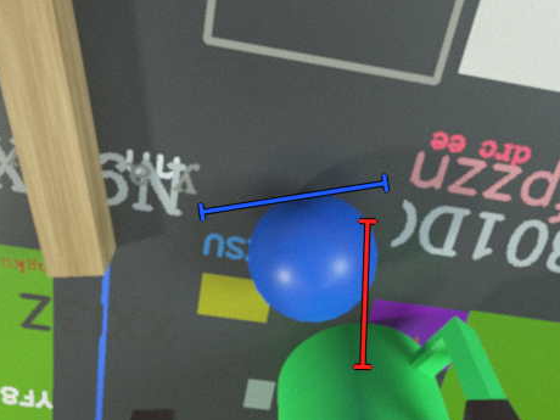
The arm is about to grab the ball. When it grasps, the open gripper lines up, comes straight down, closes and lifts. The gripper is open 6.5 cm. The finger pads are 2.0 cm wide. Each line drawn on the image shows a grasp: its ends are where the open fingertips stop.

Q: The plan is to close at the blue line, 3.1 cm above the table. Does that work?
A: No.
